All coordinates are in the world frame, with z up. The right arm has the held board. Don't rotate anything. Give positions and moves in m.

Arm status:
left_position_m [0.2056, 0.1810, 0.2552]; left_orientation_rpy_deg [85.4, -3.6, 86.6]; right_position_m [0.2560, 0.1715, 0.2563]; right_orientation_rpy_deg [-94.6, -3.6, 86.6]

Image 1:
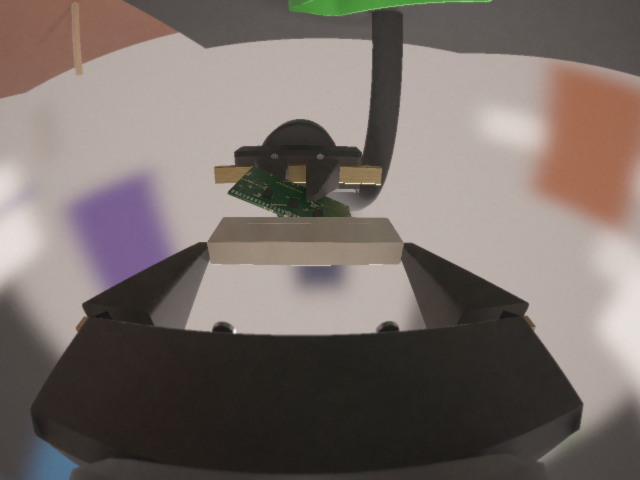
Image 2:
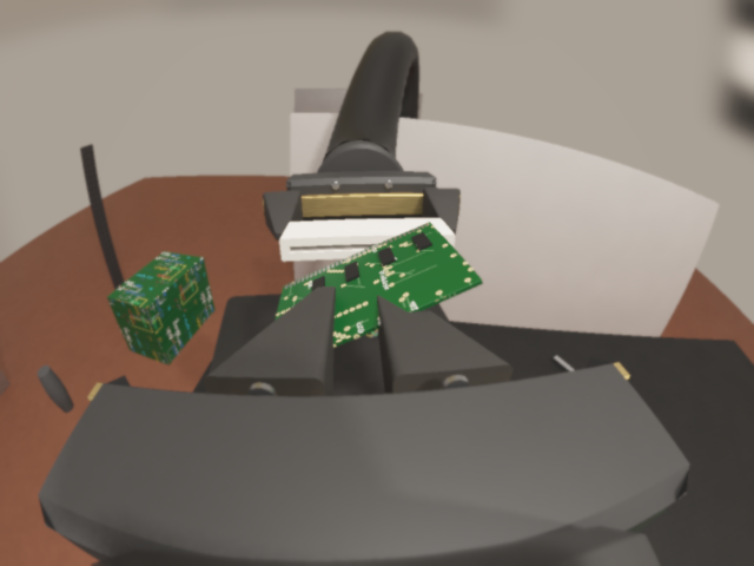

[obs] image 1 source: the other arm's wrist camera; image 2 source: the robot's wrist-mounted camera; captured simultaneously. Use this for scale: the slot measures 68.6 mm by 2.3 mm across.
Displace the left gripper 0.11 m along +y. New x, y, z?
[0.2056, 0.2910, 0.2552]
